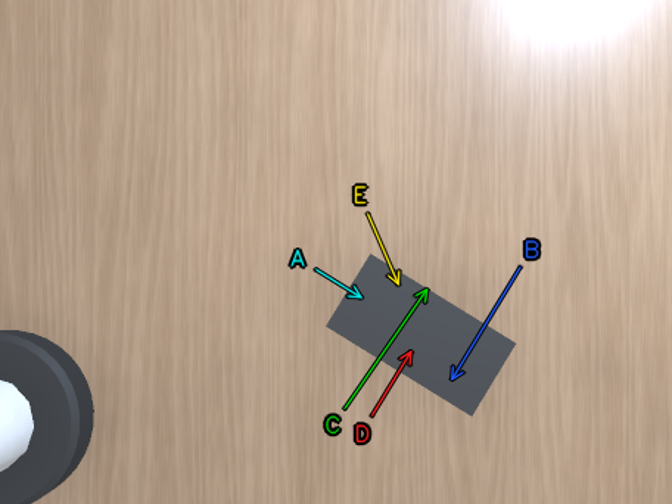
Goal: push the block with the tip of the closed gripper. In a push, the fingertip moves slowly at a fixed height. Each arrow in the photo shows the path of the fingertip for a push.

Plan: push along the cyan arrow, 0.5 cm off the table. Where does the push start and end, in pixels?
From [315, 269] to [360, 297]

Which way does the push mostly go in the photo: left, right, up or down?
right

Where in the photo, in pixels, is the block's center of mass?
[417, 332]

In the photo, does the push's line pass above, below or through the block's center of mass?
Through it

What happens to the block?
It slides along with almost no turn.
